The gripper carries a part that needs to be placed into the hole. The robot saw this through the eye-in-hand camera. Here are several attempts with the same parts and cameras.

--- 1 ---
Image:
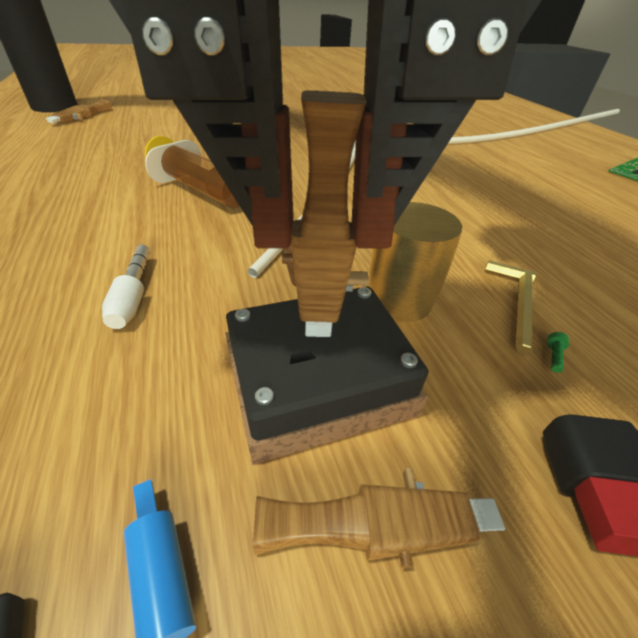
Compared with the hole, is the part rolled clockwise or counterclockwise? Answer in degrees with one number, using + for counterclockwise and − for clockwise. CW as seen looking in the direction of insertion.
-19

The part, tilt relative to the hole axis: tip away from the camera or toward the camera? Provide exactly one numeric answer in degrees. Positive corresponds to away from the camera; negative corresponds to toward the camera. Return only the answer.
0

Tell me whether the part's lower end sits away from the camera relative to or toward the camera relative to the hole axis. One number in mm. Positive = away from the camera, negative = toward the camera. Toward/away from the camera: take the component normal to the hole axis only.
7.3

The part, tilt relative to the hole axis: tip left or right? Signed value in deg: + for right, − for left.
0

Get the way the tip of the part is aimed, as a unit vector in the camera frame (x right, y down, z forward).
[-0.05, 0.73, 0.69]

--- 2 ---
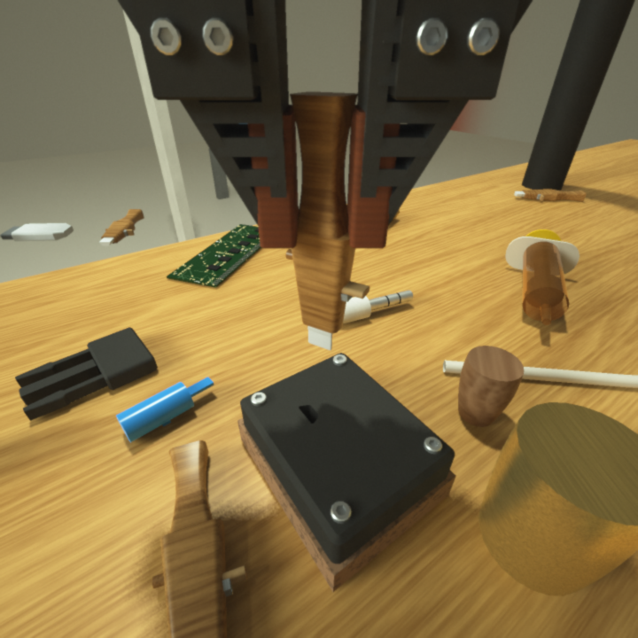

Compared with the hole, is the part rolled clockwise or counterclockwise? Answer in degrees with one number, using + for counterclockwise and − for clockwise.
26

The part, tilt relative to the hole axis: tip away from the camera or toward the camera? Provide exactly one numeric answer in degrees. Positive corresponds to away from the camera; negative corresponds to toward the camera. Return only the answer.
0

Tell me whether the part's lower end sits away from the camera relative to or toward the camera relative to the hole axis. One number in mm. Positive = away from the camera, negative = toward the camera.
7.9

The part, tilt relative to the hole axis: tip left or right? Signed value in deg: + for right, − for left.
0

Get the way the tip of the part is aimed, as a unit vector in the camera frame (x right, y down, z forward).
[0.00, 0.81, 0.58]
